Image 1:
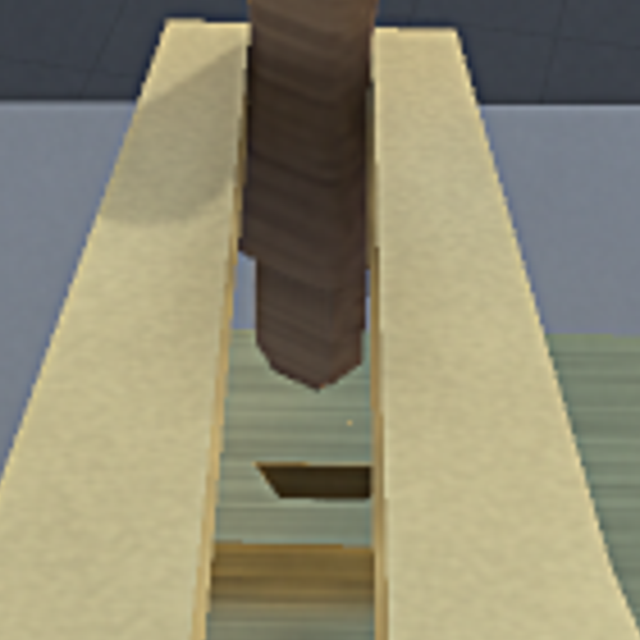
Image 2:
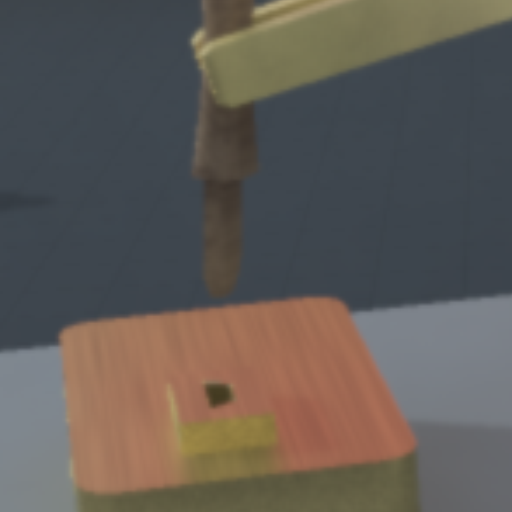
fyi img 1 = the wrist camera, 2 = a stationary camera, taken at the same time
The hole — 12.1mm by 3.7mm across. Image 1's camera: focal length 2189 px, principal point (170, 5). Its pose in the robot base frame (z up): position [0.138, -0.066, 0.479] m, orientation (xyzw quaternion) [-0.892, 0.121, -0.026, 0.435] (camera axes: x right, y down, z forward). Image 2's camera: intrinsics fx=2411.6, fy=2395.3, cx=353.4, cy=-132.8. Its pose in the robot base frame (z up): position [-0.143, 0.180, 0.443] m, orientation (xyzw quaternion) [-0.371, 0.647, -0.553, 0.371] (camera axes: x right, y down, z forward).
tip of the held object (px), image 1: (299, 374)
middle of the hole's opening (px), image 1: (323, 481)
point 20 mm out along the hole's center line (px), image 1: (319, 321)
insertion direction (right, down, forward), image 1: [0.06, 0.78, 0.62]
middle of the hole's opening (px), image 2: (219, 393)
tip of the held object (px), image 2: (223, 293)
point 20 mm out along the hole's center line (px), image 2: (209, 260)
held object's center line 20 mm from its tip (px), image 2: (226, 156)
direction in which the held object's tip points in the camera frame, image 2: [-0.02, 1.00, 0.05]
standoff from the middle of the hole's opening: 15.3 mm
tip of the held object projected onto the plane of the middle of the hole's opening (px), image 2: (231, 396)
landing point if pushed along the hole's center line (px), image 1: (303, 495)

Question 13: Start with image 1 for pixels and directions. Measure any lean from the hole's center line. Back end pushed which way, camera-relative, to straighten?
Away from the camera.

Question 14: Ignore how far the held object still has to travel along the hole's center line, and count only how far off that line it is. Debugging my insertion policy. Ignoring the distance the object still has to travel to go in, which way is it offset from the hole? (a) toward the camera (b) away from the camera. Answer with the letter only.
a

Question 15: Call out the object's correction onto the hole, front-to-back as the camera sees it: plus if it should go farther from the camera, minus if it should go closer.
+1.5 mm

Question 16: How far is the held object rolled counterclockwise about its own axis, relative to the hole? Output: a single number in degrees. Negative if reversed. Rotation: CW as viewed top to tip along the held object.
-27

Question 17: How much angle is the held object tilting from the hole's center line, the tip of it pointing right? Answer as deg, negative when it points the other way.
-2
